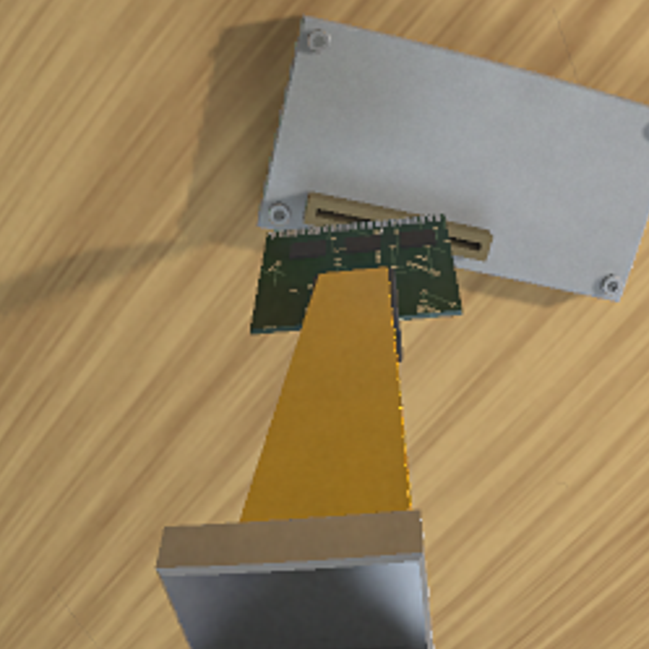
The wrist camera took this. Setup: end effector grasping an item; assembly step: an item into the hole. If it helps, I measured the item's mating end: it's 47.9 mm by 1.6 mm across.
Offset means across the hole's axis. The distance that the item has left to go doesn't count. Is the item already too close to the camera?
Yes

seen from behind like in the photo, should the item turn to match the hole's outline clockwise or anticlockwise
clockwise

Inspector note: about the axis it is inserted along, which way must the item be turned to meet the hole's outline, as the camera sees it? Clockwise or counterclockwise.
clockwise

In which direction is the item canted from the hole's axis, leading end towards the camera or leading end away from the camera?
Towards

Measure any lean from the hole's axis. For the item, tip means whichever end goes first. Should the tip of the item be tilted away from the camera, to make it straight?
Yes

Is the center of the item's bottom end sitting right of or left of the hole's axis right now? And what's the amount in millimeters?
Left, 11.0 mm

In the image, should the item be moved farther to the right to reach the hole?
Yes

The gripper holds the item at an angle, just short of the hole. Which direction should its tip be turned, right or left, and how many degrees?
Left, 8 degrees

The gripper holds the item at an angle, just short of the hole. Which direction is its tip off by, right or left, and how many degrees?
Right, 8 degrees

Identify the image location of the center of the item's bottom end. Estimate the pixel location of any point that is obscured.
(355, 225)

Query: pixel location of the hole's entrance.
(400, 230)

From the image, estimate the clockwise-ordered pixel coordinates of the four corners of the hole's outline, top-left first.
(317, 208), (482, 243), (479, 251), (315, 216)

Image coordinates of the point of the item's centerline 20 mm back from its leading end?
(355, 262)

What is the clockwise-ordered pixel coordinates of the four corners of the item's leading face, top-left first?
(269, 231), (442, 213), (443, 219), (270, 236)

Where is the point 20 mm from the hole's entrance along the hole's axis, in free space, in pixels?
(409, 253)

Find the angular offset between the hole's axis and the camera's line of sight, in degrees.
19°

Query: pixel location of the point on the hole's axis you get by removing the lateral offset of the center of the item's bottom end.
(405, 242)

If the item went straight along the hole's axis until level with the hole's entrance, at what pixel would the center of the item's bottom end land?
(352, 213)
